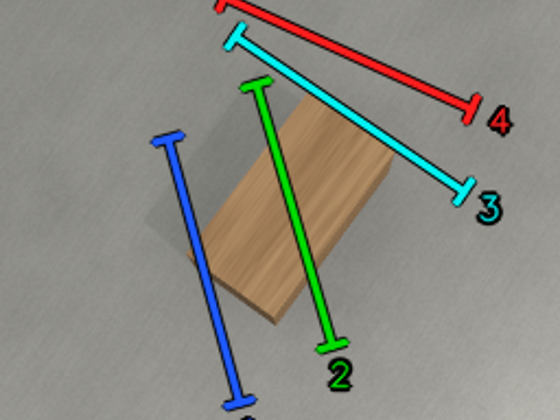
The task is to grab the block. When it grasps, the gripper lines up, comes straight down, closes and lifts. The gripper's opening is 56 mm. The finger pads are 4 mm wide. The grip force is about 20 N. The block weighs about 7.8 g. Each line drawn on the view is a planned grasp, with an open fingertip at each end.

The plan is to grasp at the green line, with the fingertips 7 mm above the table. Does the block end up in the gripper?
Yes
